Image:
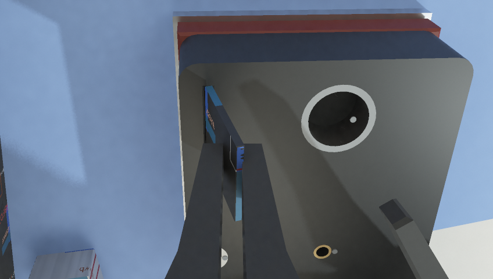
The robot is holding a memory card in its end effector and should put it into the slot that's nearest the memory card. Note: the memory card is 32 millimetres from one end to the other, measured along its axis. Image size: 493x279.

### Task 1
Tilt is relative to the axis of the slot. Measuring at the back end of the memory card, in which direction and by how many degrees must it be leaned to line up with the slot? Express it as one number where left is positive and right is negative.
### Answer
+12°

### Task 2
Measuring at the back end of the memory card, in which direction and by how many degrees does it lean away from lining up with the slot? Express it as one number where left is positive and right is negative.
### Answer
-12°

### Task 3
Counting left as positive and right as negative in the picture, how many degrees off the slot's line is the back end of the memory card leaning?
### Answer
-12°

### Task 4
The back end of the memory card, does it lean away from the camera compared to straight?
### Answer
Yes

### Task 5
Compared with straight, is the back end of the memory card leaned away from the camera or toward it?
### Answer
Away from the camera

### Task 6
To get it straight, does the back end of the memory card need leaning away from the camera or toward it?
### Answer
Toward the camera

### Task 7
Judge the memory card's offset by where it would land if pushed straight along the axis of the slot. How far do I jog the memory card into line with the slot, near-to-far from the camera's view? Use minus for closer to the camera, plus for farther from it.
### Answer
+1.5 mm
